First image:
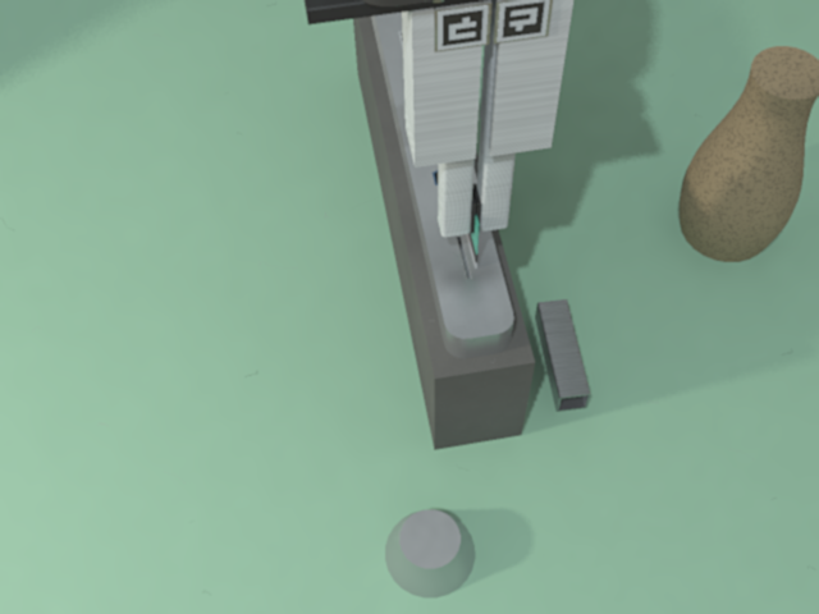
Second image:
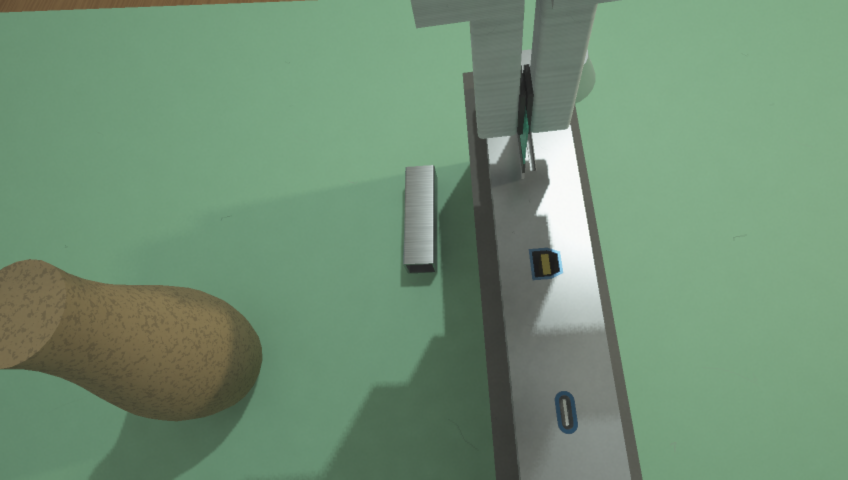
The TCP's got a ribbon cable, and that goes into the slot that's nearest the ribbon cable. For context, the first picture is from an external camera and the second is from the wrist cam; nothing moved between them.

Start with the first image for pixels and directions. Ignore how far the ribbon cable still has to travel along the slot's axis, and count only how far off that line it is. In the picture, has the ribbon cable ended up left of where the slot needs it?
No

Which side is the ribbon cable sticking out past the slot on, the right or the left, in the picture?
right

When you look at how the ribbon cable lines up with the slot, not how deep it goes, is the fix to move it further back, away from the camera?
No

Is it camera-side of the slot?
No.

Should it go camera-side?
Yes.
